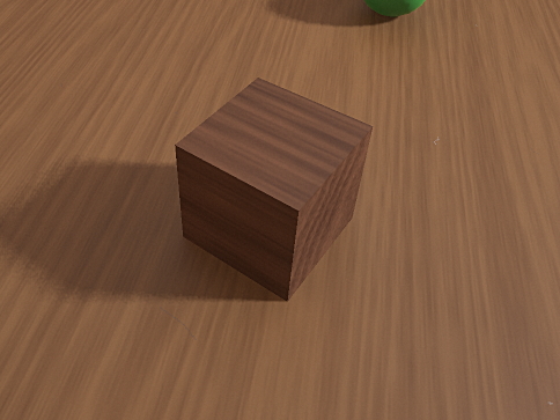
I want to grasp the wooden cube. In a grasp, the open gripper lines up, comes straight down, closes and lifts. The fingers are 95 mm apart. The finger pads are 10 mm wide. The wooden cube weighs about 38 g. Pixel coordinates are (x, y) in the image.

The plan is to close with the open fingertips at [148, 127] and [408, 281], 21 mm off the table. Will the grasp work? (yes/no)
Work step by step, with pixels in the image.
Way in: clear.
The fingers overlap it by 19 mm from their tips.
Width at the pads: 40 mm
Once gripped, the pads press on it head-on.
Weight: about 38 g
Center of mass: [272, 184], 6 mm horizontally from the middle of where it's gripped
The pads can hold that.
Answer: yes
